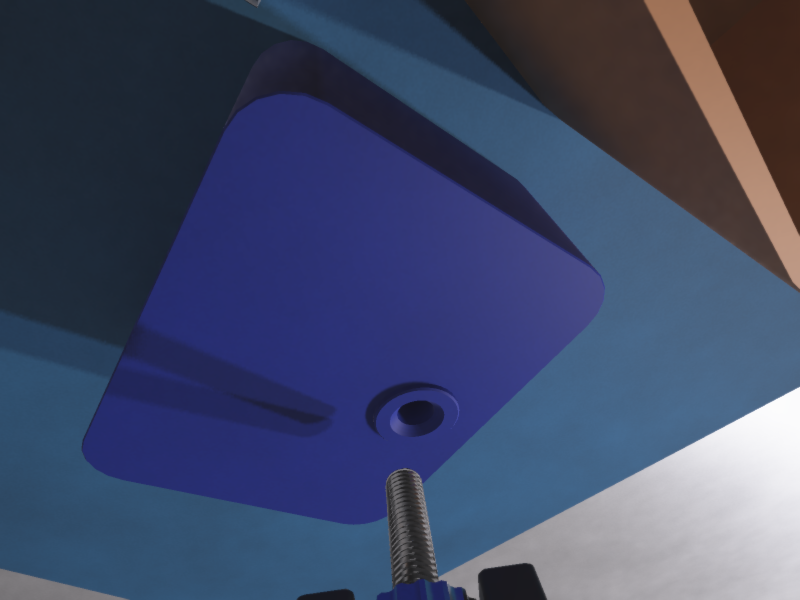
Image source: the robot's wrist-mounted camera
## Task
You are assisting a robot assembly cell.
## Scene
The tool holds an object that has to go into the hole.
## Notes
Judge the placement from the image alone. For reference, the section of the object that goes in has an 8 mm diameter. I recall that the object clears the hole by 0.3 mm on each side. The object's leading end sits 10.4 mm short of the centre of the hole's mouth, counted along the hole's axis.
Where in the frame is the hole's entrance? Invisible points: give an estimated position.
[417, 419]
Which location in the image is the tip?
[403, 482]
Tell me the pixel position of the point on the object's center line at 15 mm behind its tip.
[410, 536]
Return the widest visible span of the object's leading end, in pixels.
36 px
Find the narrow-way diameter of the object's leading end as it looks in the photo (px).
29 px
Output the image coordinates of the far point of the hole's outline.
[419, 431]
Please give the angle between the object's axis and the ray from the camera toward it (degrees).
39°
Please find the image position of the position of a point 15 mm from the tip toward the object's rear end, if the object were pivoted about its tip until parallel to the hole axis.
[415, 552]
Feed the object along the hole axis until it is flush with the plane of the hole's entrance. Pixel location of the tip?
[396, 442]
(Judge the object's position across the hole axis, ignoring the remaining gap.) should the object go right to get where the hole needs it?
yes
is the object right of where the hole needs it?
no
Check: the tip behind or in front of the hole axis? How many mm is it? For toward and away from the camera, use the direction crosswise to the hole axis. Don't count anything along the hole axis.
behind, 6.8 mm
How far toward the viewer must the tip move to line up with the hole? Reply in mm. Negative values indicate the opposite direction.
+6.8
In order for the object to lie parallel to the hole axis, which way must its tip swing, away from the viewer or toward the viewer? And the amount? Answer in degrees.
toward, 19°
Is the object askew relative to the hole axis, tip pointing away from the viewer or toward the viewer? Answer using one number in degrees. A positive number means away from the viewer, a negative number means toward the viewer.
+19
